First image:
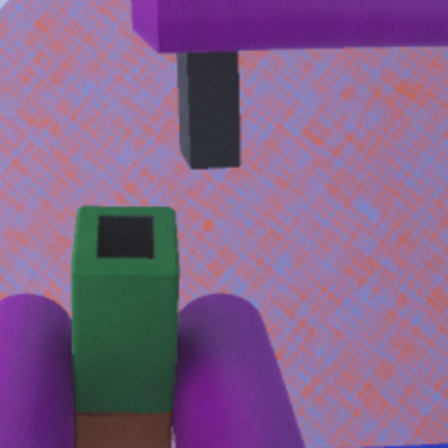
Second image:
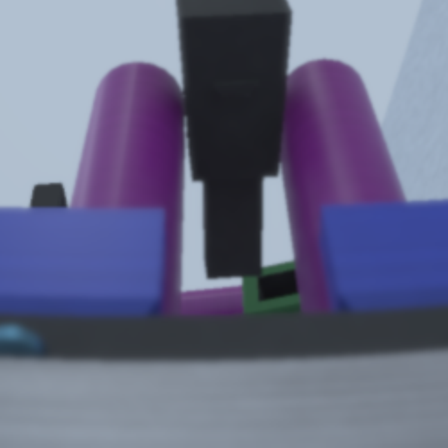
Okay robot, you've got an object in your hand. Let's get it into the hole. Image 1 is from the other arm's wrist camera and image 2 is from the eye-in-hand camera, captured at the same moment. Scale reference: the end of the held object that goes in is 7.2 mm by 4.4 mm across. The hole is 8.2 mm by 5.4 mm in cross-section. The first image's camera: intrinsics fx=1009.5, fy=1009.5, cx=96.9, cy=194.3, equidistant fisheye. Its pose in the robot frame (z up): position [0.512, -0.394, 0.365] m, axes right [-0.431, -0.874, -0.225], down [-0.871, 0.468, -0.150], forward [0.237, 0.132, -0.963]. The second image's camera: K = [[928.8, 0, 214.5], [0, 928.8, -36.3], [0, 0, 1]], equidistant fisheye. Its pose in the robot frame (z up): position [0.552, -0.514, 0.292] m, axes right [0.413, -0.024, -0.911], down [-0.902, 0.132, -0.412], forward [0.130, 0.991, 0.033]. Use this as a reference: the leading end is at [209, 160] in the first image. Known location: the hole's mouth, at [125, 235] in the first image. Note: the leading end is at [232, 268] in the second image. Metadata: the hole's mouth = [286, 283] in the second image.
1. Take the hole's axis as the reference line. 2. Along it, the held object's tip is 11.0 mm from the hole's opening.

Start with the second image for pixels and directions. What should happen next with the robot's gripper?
Tilt the object's tail end 14 degrees to the left, pivoting on its leading end. Roll it 5 degrees clockwise, as seen from its tail end. Move the object 6 mm to the right and 7 mm away from the viewer. Then slide it straight in.
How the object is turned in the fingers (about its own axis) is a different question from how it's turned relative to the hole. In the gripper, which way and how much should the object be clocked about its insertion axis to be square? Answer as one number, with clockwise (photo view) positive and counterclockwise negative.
5°
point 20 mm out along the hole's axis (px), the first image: [127, 42]
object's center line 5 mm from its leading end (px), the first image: [207, 104]
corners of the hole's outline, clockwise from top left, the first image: [99, 215], [152, 216], [153, 257], [97, 257]
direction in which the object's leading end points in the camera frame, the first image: [0.05, 0.97, 0.24]
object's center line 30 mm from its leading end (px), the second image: [232, 61]
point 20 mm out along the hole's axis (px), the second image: [255, 174]
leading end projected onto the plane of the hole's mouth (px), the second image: [251, 325]
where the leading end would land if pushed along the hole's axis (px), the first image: [203, 266]
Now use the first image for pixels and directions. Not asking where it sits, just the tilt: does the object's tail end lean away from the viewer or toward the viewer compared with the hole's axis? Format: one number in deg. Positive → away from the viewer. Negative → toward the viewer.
14
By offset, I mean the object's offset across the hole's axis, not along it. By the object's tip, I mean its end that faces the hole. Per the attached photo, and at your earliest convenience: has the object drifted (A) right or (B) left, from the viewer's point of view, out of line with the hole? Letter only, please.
A
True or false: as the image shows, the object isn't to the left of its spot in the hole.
True
